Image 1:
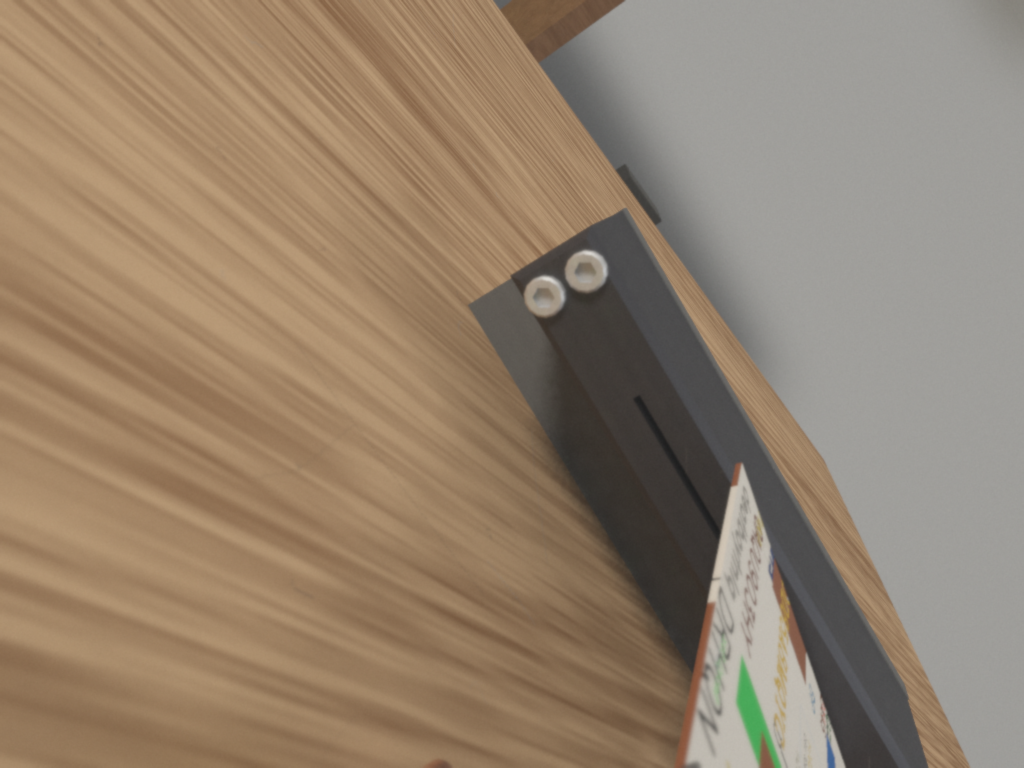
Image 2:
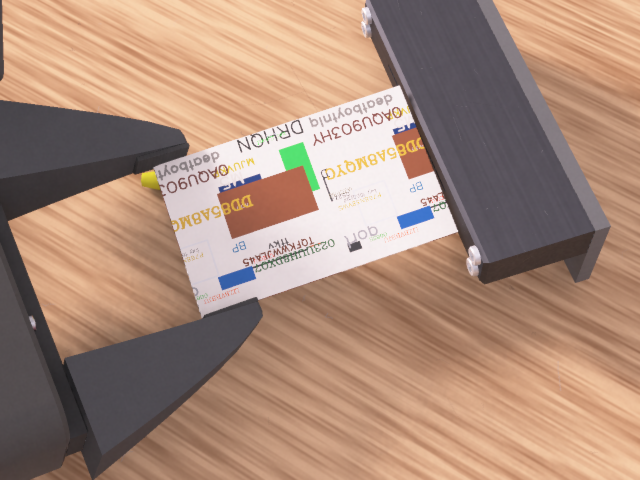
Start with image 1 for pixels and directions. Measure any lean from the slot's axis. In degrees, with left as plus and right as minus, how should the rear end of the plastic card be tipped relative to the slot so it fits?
-4°
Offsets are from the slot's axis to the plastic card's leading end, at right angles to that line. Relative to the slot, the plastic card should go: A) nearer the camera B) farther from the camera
A
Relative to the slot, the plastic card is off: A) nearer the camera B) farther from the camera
B
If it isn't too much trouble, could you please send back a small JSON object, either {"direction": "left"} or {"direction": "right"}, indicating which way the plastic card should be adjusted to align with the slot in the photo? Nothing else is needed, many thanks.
{"direction": "left"}
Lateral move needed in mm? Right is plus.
-9.6 mm
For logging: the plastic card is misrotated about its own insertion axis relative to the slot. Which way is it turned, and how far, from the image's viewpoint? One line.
clockwise 11 degrees
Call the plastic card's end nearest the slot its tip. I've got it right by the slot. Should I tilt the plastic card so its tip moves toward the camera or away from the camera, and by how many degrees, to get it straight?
Tip away from the camera, 2°
